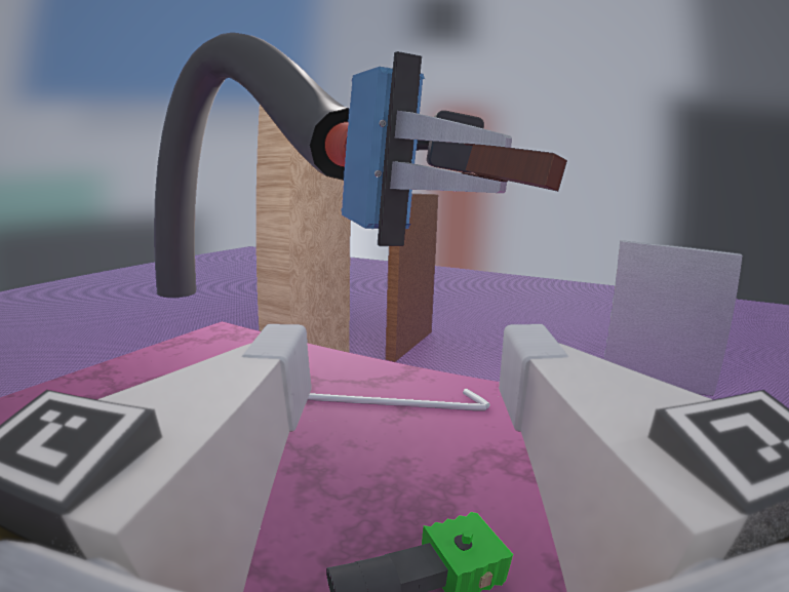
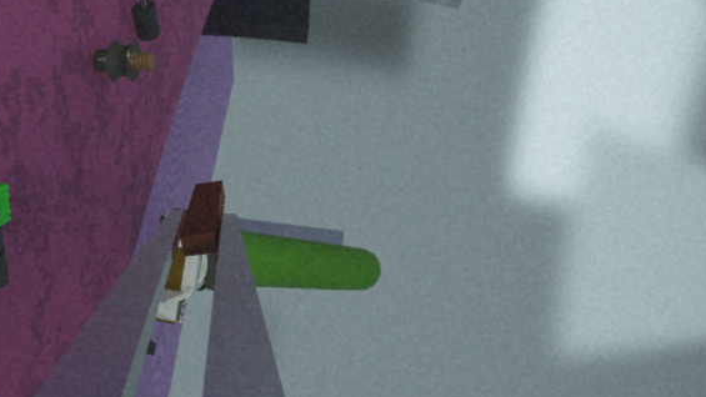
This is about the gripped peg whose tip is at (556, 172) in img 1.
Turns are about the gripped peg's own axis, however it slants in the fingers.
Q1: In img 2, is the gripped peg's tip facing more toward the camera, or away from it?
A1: away

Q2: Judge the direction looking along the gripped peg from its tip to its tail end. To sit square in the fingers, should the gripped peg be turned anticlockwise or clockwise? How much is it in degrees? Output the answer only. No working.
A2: 13° anticlockwise
